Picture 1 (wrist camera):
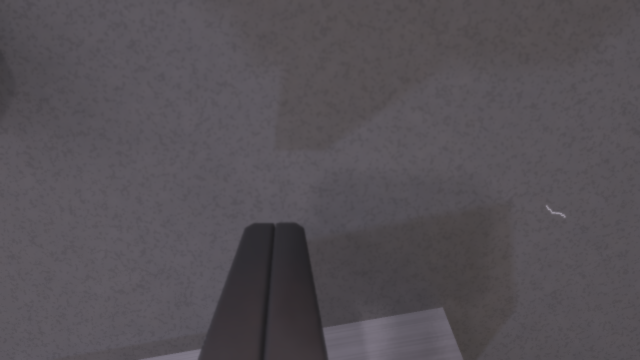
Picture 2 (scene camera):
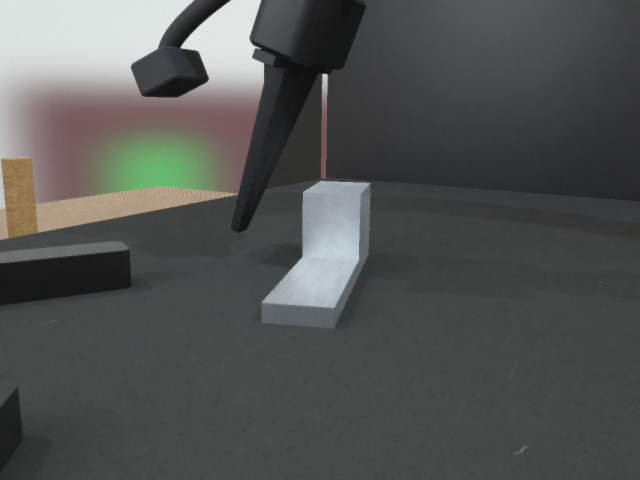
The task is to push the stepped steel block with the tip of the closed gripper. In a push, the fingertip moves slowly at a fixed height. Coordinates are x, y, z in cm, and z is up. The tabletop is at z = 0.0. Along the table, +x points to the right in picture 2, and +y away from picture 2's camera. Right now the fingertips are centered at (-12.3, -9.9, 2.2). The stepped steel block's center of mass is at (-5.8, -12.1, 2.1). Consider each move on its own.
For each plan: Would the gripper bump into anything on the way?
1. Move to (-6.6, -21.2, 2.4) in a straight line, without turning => No.
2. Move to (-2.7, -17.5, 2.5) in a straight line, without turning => Yes.
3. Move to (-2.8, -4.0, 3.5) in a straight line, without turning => Yes.
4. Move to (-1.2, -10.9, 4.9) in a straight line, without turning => Yes.
